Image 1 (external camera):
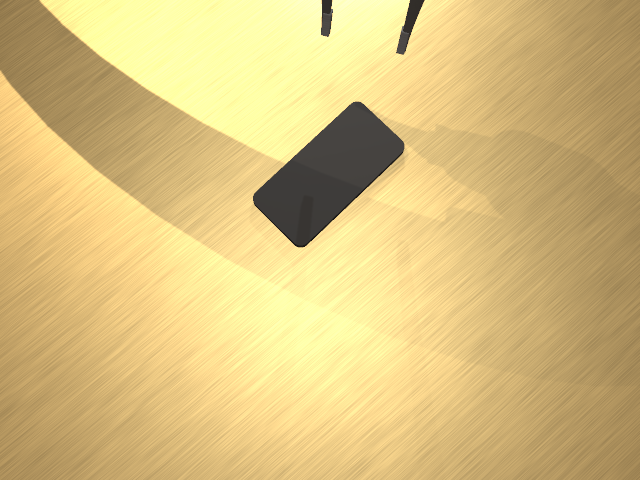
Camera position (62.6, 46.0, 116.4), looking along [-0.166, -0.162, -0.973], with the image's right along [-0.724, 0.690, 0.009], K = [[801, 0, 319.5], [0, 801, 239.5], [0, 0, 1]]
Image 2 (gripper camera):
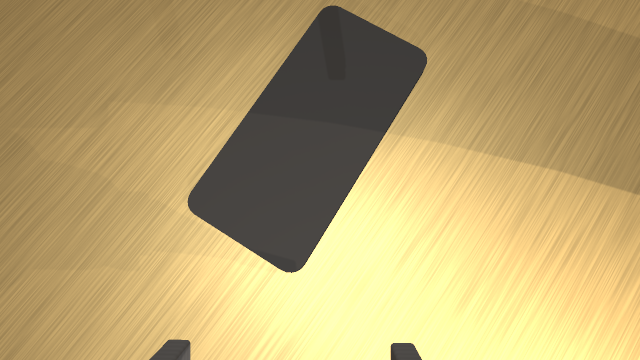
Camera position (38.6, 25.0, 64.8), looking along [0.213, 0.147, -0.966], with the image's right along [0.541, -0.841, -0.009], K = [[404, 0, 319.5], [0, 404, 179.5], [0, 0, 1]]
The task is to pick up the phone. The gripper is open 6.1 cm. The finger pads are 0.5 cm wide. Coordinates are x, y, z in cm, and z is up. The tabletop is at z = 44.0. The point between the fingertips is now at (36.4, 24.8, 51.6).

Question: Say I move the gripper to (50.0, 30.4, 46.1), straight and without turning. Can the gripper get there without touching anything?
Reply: Yes
